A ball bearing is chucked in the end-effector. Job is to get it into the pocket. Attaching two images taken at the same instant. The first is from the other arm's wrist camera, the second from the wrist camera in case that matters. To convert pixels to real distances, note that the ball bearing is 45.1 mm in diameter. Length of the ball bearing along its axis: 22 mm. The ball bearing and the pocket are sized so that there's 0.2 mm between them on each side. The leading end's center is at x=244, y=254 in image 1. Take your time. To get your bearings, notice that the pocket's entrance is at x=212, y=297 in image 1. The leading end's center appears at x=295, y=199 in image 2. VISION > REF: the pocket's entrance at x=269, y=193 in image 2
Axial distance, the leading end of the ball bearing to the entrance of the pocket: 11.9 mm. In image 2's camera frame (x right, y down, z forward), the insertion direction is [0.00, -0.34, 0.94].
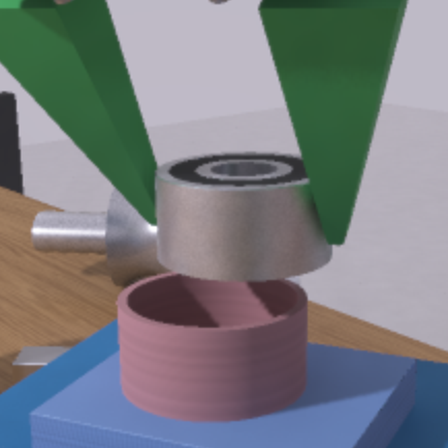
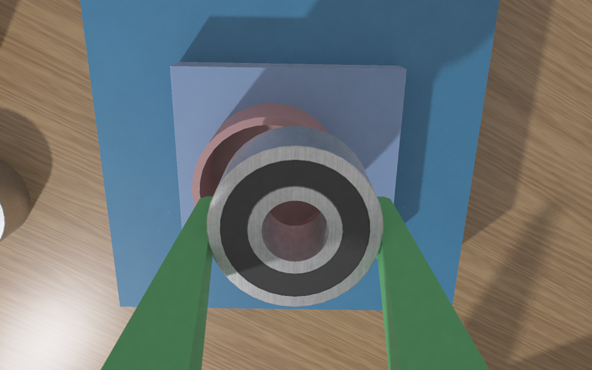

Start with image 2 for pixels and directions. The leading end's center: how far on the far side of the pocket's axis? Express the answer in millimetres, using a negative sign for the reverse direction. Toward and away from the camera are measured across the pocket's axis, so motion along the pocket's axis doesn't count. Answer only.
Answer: -3.1

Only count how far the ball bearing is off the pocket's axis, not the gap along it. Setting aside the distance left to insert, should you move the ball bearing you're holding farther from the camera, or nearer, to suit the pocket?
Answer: Farther

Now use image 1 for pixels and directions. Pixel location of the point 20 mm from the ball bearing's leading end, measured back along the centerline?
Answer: x=244, y=178

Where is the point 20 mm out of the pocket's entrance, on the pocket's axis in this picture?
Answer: x=210, y=223

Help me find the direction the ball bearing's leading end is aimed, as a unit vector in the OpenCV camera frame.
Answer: [0.03, 0.93, 0.35]

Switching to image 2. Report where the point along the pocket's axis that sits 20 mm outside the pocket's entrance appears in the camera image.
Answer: x=265, y=218

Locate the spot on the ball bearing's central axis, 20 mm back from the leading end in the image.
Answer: x=295, y=228

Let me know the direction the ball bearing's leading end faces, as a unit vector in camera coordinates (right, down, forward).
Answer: [0.00, -0.34, 0.94]

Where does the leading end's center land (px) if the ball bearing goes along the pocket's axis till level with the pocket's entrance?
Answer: x=295, y=186

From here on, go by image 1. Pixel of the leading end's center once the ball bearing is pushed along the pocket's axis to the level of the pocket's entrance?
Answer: x=244, y=297

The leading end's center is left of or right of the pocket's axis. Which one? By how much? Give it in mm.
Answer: Right, 8.6 mm

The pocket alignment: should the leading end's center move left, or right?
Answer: Left
